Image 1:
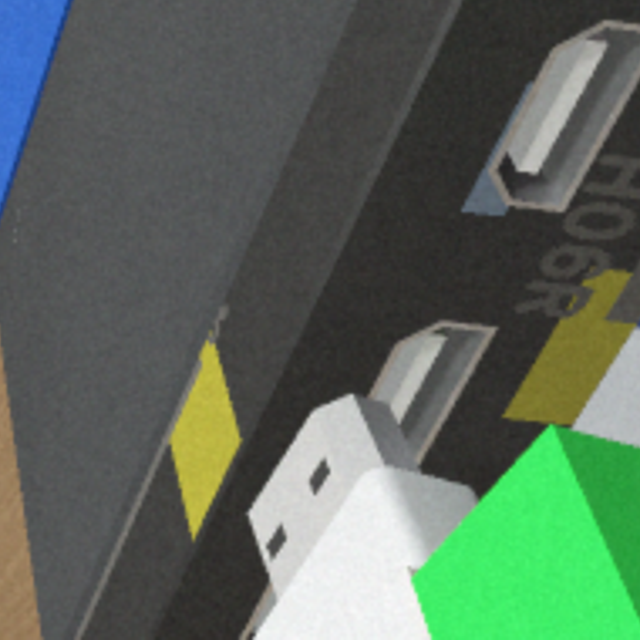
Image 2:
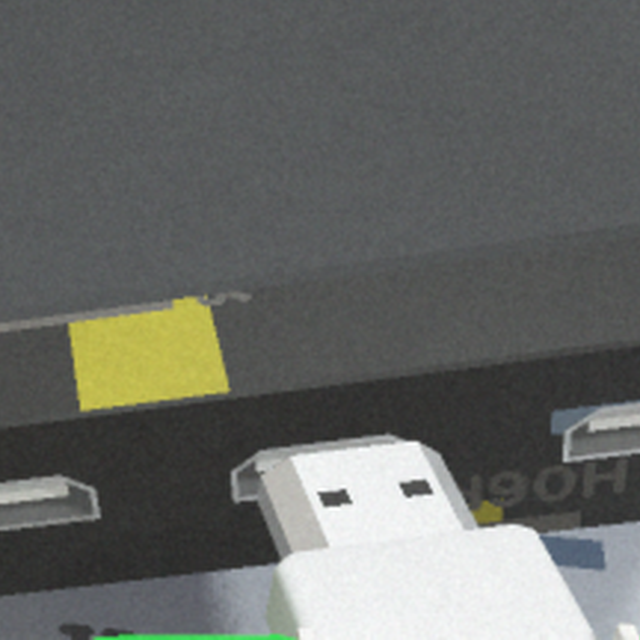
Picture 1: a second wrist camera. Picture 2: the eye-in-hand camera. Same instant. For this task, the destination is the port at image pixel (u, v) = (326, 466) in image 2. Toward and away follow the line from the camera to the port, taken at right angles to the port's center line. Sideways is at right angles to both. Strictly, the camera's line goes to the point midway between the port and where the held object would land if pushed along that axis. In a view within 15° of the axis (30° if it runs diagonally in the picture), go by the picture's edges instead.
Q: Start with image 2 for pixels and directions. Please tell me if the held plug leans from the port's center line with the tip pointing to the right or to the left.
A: Left
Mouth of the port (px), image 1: (412, 396)
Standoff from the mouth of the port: 7.4 mm
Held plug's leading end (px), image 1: (308, 467)
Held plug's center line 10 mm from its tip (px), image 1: (357, 589)
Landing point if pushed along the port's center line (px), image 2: (325, 388)
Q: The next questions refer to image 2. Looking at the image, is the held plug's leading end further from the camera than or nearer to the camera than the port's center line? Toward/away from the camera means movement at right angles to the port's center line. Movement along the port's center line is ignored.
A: Nearer
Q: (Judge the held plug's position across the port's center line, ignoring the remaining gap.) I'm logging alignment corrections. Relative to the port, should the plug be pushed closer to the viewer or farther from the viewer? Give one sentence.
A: It should be pushed farther from the viewer.
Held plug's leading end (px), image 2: (348, 465)
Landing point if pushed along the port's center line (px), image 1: (282, 379)
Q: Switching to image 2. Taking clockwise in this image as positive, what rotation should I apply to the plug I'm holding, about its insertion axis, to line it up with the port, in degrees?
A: -10°
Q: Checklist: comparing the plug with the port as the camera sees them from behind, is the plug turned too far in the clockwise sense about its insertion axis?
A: Yes
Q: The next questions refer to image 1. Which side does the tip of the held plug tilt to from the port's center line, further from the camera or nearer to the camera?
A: Further
